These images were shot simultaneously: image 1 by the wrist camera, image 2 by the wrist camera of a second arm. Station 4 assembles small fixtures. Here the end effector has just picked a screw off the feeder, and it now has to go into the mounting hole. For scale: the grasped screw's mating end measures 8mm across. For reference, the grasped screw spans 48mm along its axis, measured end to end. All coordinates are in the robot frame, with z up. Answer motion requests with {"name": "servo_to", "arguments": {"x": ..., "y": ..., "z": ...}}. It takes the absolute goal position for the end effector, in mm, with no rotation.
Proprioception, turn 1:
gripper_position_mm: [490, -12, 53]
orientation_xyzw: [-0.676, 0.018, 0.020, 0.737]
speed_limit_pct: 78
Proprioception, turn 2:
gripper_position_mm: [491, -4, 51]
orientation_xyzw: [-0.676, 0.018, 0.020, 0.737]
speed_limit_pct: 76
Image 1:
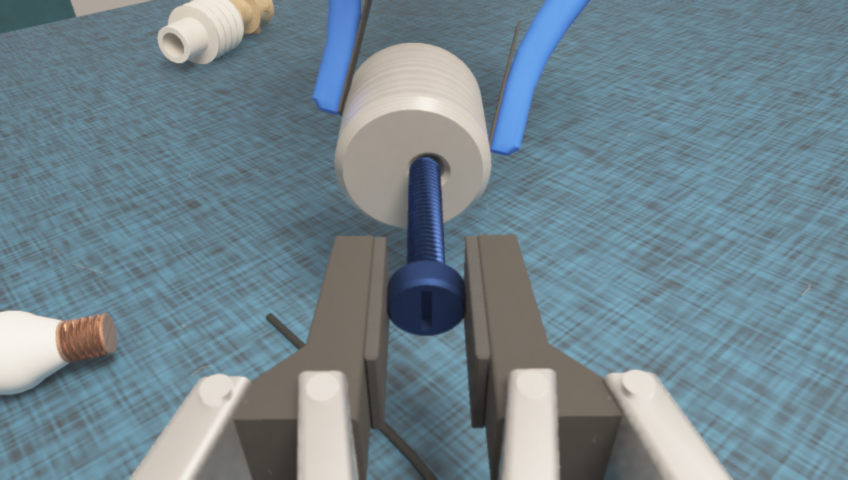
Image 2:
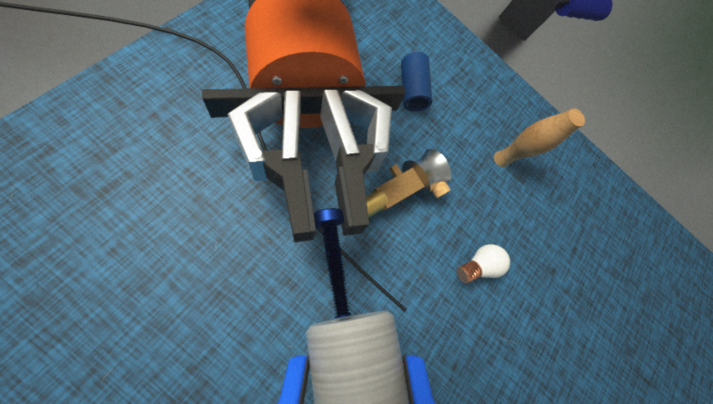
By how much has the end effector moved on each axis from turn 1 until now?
[1, 8, -2]
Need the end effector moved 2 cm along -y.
{"name": "servo_to", "arguments": {"x": 491, "y": -24, "z": 51}}
